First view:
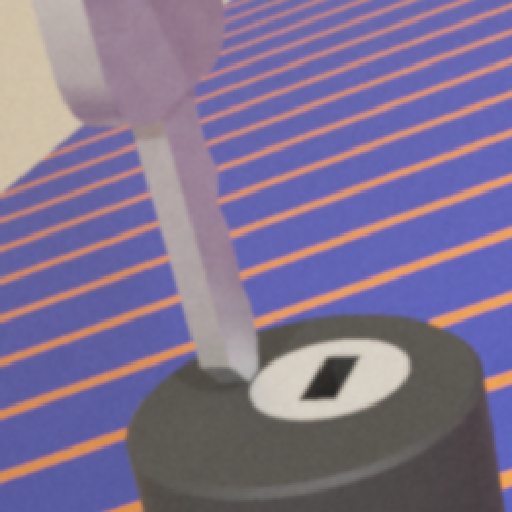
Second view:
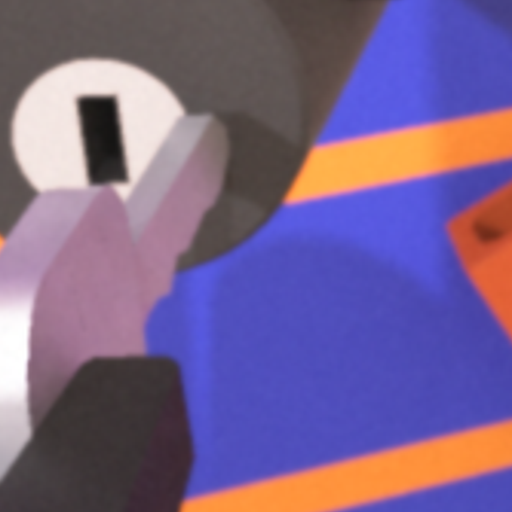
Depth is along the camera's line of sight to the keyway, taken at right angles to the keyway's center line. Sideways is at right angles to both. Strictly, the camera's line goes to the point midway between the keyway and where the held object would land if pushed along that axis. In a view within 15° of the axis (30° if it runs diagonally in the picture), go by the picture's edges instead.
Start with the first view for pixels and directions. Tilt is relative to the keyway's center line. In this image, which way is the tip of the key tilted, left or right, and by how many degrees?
Right, 1.8 degrees
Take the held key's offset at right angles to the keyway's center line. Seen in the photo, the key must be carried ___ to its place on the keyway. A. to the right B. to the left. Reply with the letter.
A
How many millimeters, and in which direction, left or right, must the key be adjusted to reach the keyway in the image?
7 mm, right
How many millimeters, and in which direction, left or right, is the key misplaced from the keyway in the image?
7 mm, left
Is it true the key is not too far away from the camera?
No
